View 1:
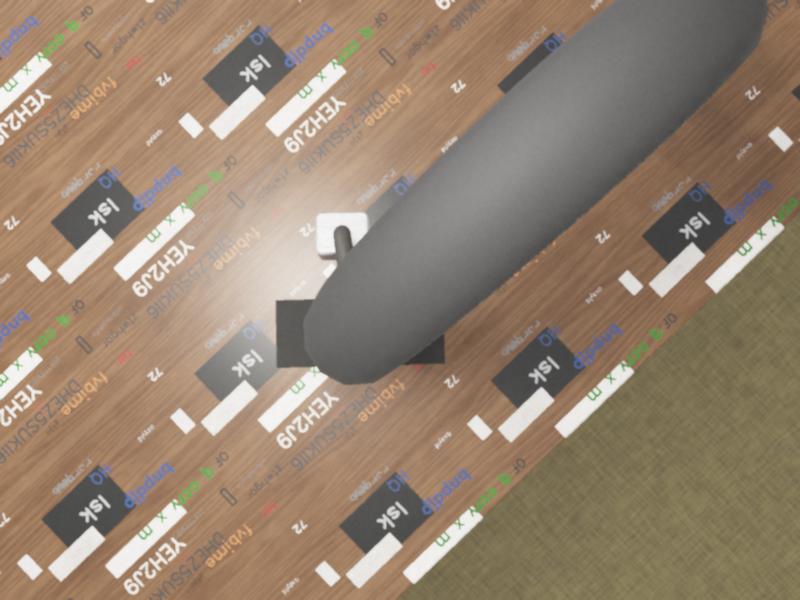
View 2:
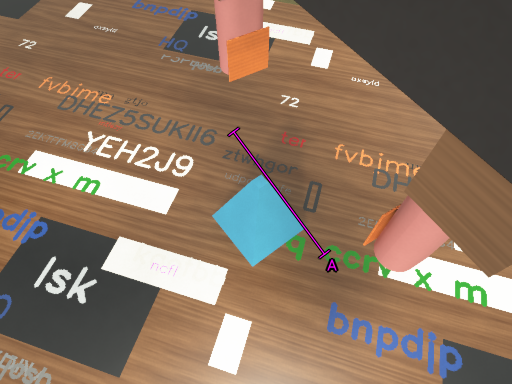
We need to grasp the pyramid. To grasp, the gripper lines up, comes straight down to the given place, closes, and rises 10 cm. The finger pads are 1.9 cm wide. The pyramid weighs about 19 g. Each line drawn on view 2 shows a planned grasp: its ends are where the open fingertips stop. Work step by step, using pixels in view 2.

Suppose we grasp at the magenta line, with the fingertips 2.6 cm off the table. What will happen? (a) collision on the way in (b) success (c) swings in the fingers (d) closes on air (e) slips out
Open fingertips: [233, 131] and [324, 254]
Way in: clear.
The fingers overlap it by 1.3 cm from their tips.
Width at the pads: 1.6 cm
Once gripped, the pads press on it about 25° from head-on.
Weight: about 19 g
Center of mass: [259, 211], 0.4 cm horizontally from the middle of where it's gripped
The pads can hold that.
Answer: b
